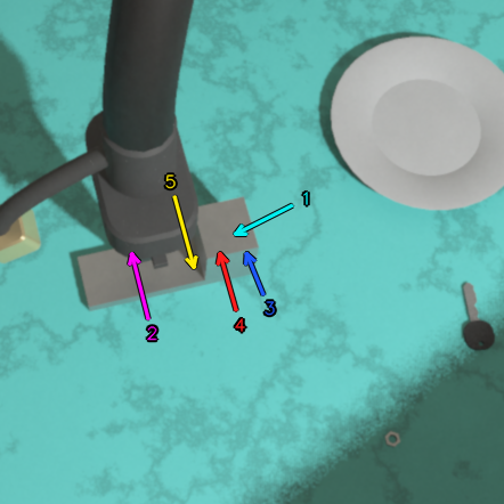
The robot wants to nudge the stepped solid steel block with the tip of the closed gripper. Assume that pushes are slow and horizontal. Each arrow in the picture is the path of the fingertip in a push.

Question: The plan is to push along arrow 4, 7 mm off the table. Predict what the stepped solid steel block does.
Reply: It slides, and turns counterclockwise by about 20° (seen from above).
